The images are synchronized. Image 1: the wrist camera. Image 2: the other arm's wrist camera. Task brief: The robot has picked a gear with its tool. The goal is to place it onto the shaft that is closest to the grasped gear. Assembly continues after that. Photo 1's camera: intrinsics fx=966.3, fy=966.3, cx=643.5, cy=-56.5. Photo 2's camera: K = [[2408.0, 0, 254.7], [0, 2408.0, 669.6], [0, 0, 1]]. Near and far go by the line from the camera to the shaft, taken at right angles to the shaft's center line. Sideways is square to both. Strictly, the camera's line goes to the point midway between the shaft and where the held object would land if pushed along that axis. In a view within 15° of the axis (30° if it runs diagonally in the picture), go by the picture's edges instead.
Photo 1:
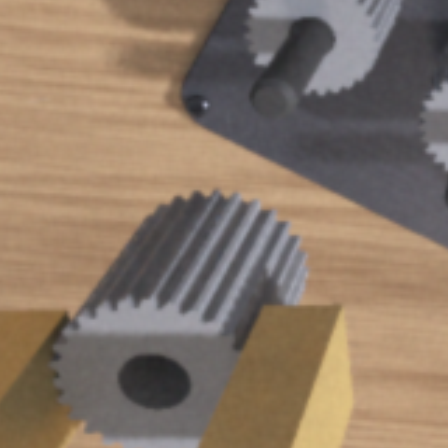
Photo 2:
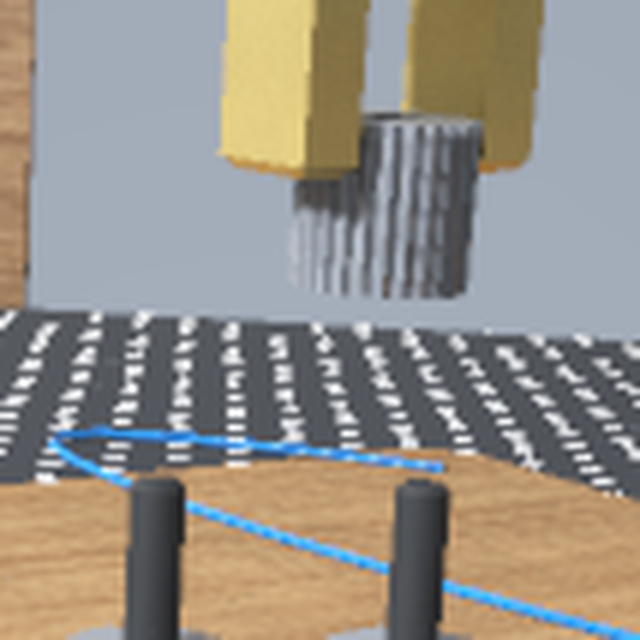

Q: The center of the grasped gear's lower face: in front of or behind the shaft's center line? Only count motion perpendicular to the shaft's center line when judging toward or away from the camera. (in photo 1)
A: behind

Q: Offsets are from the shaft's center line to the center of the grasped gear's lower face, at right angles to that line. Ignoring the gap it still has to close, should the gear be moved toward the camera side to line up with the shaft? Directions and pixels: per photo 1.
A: Yes

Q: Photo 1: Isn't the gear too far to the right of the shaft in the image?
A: Yes

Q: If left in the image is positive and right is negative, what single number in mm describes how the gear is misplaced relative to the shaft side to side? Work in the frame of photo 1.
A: -6 mm
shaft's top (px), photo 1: (270, 101)
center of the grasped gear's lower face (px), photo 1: (221, 262)
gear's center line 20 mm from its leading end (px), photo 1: (164, 363)
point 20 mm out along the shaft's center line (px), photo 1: (226, 170)
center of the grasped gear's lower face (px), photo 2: (377, 285)
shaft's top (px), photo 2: (424, 483)
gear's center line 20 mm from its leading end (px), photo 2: (388, 139)
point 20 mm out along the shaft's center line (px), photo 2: (435, 340)
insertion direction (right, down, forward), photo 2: [-0.06, 0.96, 0.28]
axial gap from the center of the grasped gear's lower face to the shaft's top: 26 mm
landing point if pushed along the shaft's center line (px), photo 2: (364, 467)
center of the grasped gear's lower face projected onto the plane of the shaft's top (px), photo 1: (277, 162)

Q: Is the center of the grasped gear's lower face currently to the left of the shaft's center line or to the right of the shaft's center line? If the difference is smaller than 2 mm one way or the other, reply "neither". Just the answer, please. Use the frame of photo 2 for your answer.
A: left

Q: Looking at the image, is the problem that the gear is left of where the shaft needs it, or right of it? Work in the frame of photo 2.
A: It's left of it.
